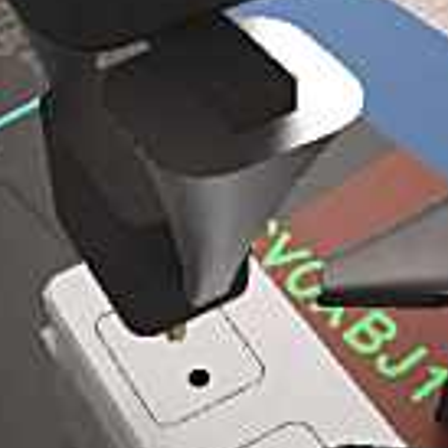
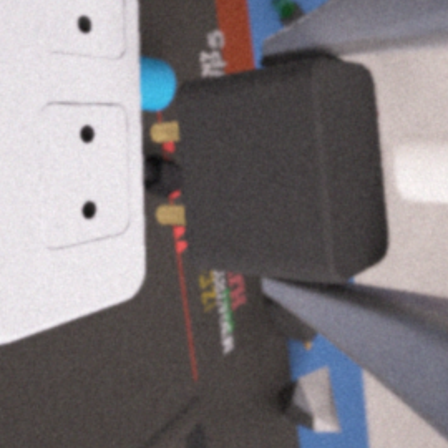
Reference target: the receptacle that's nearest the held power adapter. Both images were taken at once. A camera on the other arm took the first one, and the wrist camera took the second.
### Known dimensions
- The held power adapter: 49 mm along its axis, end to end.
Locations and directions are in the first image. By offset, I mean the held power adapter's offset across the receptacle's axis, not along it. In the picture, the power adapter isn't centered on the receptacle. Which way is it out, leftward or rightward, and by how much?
Leftward, 4.3 mm
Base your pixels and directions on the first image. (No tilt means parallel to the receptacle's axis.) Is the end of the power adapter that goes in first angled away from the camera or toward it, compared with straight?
away
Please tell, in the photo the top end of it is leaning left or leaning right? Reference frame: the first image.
right
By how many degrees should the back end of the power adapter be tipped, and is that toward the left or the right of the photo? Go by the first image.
2°, toward the left.
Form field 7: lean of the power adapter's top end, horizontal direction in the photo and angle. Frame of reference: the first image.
Right, 2°
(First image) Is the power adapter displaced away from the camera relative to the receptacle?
No
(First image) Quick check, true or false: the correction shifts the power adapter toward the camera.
False
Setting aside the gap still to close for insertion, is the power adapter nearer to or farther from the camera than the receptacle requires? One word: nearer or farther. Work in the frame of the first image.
nearer
